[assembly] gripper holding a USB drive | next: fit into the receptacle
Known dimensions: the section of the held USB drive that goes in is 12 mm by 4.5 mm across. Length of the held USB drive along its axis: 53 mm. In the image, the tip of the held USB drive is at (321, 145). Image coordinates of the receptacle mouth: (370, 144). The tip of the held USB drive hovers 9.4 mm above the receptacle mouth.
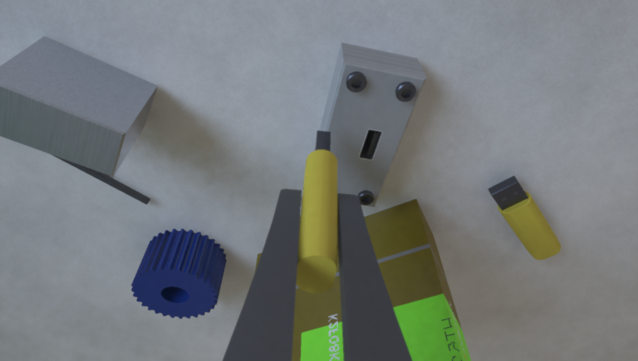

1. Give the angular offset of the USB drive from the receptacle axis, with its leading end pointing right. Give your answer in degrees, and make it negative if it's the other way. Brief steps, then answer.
Leading end at (321, 145)
50 mm back along its center line: (316, 264)
If it were straight, that would be at (323, 264)
The difference has a component of 7.7 px left
At about 4.18 px/mm, that's 7.7 / 4.18 = 1.8 mm
Its tail end leans asin(1.8 / 50) = 2° that way, so its leading end points right
=> 2
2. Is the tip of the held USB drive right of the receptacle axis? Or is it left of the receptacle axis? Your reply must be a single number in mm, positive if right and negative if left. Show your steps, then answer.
Leading end at (321, 145), receptacle at (370, 144)
Gap along the axis ≈ 9.4 mm
Pushed straight in, it lands at (321, 130)
Its miss has a component of 47.0 px left
Scale that way ≈ 2.82 px/mm
Offset = 47.0 / 2.82 = 16.7 mm
=> -16.7
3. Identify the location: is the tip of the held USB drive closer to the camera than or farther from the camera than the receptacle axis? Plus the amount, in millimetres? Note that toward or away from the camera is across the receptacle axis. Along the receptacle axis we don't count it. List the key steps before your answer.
Leading end at (321, 145), receptacle at (370, 144)
Gap along the axis ≈ 9.4 mm
Pushed straight in, it lands at (321, 130)
Its miss has a component of 19.3 px closer to the camera
Scale that way ≈ 2.36 px/mm
Offset = 19.3 / 2.36 = 8.2 mm
=> 8.2 mm closer
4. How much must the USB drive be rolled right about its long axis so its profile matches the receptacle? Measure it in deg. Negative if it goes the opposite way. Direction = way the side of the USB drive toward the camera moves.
6
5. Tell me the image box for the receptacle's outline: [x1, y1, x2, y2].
[359, 129, 382, 159]
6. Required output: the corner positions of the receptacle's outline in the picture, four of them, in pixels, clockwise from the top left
(368, 129), (382, 131), (372, 159), (359, 157)
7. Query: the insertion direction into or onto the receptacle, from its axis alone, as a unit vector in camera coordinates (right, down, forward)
[0.00, -0.63, 0.78]
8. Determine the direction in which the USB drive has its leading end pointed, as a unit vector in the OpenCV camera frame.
[0.03, -0.63, 0.77]
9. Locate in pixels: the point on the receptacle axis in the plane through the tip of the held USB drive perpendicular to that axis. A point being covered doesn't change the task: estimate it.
(373, 160)
